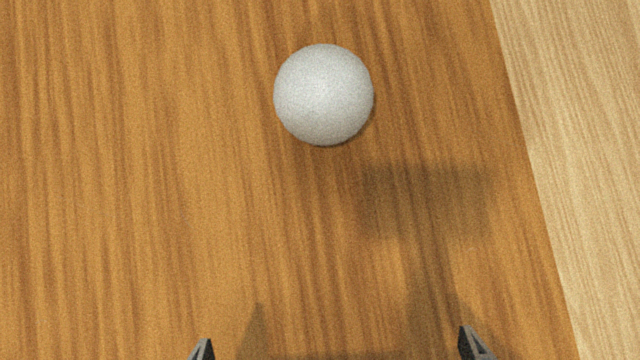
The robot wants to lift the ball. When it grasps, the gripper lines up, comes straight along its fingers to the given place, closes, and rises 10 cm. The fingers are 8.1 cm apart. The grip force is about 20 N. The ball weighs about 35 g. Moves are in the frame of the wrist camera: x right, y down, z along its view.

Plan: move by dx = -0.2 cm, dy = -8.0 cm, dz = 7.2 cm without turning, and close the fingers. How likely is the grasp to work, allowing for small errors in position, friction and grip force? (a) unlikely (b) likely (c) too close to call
c

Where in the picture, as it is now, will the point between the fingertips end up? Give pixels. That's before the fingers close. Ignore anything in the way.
(325, 125)
